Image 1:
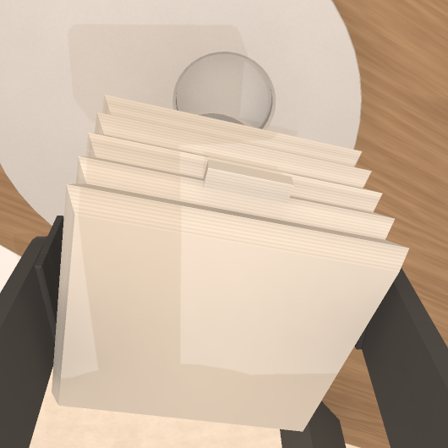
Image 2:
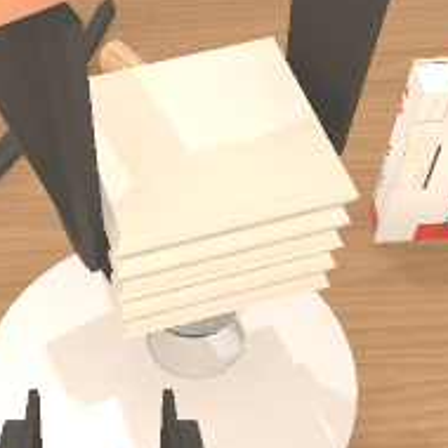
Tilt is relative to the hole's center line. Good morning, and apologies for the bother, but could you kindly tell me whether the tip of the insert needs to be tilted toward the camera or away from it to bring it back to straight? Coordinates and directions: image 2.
Toward

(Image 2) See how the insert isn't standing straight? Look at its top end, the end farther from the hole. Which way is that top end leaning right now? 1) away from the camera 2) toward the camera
2

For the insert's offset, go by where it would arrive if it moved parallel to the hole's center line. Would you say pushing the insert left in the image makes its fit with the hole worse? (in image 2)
Yes

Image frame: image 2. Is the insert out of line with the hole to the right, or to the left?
left

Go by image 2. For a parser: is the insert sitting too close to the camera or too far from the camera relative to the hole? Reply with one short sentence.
It is too close to the camera.

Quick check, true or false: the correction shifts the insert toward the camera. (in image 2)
False
